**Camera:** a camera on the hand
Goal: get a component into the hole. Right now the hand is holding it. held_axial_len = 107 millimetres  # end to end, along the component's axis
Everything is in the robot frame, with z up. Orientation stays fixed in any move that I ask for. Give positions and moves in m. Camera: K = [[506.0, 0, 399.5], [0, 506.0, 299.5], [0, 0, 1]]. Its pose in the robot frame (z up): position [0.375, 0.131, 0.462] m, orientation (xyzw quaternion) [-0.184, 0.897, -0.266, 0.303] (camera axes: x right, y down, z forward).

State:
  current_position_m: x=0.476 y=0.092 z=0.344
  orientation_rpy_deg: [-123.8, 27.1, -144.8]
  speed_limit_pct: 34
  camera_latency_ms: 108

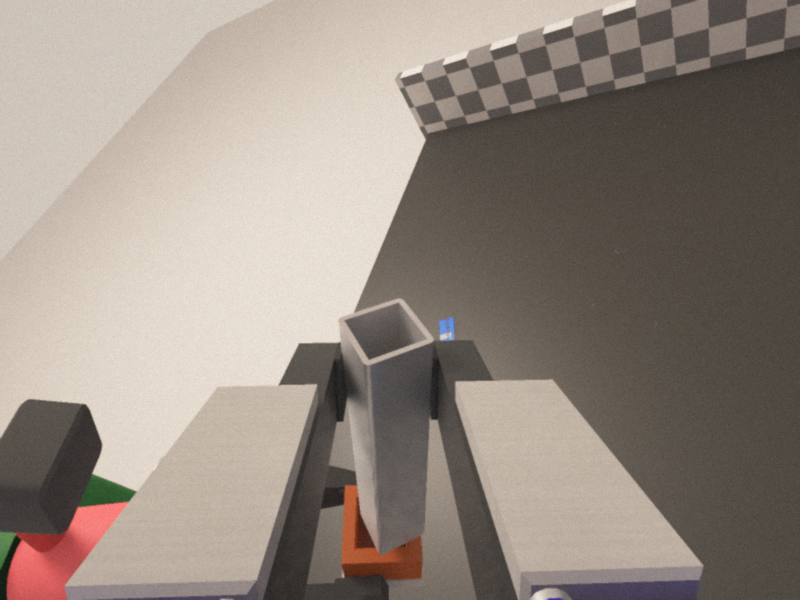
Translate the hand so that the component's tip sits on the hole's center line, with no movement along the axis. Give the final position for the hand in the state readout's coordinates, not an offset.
x=0.481 y=0.091 z=0.346
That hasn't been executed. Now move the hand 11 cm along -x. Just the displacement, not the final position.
x=-0.110 y=0.000 z=0.000
